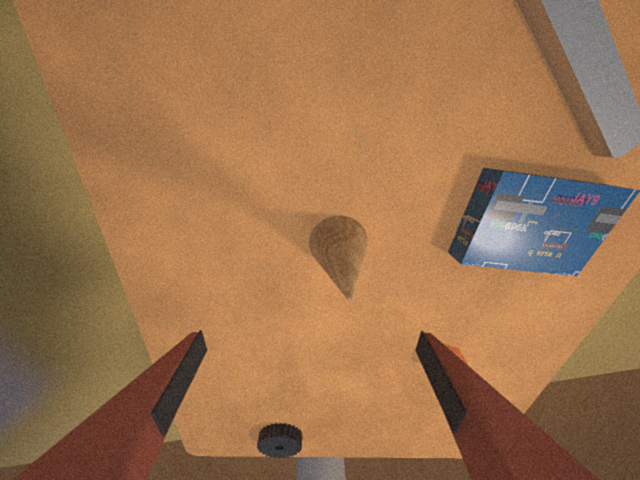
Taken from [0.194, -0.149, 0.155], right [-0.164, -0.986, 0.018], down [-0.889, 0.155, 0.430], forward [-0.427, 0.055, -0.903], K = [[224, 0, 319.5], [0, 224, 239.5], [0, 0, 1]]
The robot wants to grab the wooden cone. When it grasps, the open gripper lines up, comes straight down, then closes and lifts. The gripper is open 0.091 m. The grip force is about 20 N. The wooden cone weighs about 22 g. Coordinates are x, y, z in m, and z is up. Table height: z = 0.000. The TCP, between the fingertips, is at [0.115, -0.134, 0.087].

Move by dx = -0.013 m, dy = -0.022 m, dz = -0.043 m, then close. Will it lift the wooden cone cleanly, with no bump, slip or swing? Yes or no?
No

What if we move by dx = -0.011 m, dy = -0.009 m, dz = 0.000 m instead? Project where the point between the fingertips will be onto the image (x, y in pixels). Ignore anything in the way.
[337, 354]

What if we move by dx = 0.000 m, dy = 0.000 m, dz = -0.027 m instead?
[313, 298]

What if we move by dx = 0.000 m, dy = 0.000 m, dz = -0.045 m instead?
[313, 278]

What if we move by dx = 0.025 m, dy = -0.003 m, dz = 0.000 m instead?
[309, 292]

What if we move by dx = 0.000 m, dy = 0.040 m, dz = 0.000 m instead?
[221, 352]

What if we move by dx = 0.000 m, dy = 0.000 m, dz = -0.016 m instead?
[313, 312]

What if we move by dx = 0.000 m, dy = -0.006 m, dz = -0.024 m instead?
[325, 300]
